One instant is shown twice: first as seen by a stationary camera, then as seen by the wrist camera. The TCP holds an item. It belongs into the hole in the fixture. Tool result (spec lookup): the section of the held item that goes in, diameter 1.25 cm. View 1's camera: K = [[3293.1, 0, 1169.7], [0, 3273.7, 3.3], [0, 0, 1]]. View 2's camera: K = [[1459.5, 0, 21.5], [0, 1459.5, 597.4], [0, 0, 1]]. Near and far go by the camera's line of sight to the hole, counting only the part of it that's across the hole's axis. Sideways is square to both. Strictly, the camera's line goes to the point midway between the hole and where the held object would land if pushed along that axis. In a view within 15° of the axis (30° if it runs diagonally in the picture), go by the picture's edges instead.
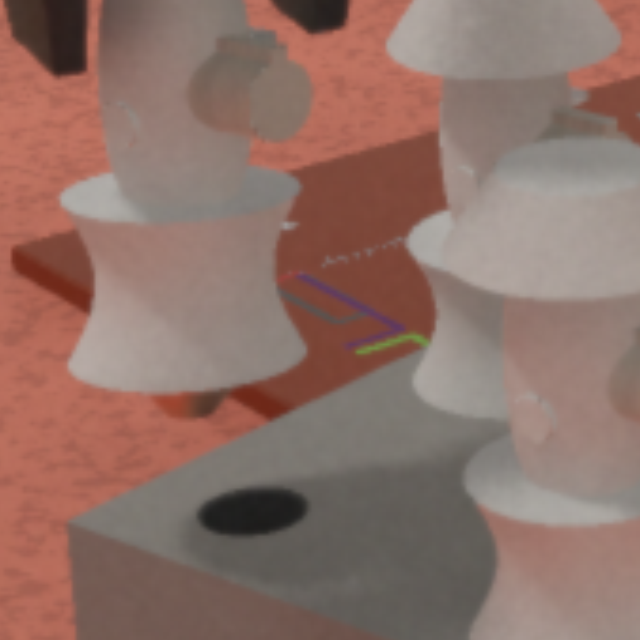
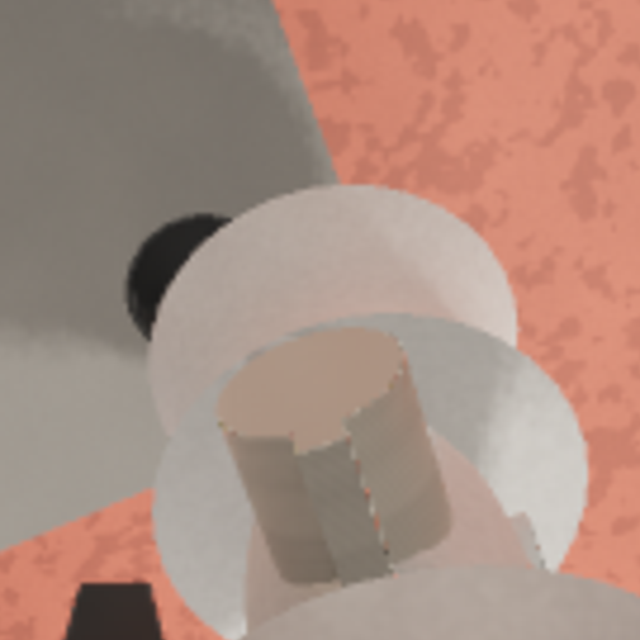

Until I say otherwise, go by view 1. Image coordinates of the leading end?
(191, 411)

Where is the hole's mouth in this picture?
(253, 511)

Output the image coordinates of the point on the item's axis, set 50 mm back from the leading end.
(174, 24)

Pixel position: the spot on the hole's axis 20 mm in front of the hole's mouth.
(244, 370)

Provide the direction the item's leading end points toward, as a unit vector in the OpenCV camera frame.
[-0.02, 0.98, 0.21]

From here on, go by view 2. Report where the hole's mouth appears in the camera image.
(199, 287)

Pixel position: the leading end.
(320, 319)

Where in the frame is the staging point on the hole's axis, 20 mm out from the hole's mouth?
(223, 368)

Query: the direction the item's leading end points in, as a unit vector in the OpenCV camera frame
[0.06, -0.59, 0.80]

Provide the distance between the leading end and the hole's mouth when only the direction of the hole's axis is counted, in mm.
17.5 mm

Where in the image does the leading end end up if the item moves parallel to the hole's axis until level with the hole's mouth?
(288, 253)

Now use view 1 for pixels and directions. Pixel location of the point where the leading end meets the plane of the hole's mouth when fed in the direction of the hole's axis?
(199, 536)

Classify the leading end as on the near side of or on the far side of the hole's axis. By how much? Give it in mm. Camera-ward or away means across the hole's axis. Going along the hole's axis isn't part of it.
near side, 5.5 mm

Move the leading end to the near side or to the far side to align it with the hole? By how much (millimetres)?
far side, 5.5 mm

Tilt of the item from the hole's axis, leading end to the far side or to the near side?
near side

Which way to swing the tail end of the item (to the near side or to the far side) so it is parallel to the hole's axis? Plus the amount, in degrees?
near side, 6 degrees

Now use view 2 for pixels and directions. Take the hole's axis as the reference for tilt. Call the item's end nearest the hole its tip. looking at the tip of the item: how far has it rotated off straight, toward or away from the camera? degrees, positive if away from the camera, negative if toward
-4°

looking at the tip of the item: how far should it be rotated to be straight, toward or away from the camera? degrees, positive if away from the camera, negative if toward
+4°
